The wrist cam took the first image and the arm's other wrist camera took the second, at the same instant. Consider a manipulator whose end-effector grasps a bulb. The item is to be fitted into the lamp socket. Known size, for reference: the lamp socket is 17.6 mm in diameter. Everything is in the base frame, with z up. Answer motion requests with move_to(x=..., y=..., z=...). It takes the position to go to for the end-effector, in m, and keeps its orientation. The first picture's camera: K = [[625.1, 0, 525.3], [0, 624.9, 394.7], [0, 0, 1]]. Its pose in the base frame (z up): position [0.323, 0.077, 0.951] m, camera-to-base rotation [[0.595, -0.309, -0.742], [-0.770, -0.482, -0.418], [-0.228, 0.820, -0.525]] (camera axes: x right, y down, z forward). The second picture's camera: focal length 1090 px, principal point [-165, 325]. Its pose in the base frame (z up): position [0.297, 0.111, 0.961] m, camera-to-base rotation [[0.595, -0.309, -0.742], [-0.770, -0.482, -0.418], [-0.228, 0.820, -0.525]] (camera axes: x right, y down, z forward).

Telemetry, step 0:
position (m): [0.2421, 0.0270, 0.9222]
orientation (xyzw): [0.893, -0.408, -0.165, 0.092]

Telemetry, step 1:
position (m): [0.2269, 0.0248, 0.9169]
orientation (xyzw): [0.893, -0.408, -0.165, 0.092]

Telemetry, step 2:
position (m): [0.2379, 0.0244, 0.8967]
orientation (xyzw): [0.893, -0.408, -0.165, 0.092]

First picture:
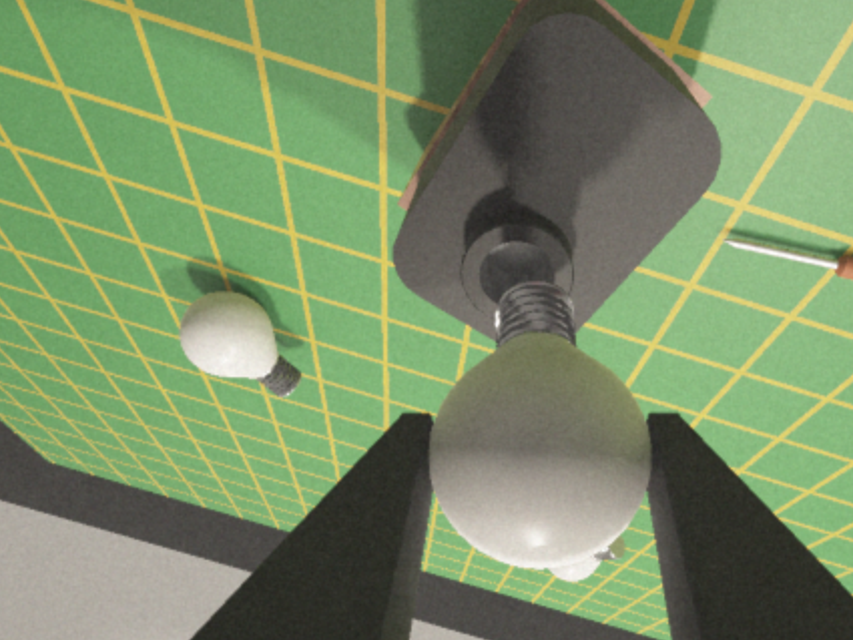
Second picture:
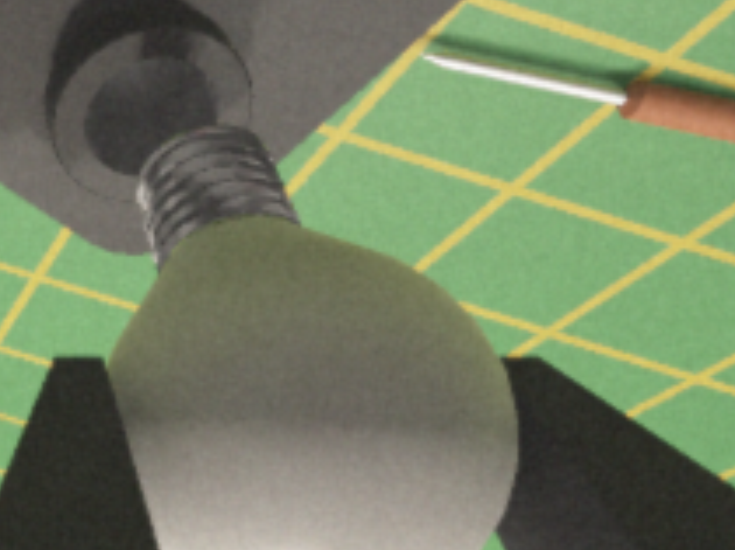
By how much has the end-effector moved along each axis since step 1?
[0.0110, -0.0004, -0.0202]
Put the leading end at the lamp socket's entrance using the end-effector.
move_to(x=0.2323, y=0.0282, z=0.8866)
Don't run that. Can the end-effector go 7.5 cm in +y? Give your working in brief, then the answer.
Now at [0.2379, 0.0244, 0.8967]
Move by [0.0000, 0.0750, 0.0000]
x: 0.2379 + 0.0000 = 0.2379
y: 0.0244 + 0.0750 = 0.0994
z: 0.8967 + 0.0000 = 0.8967
=> move_to(x=0.2379, y=0.0994, z=0.8967)
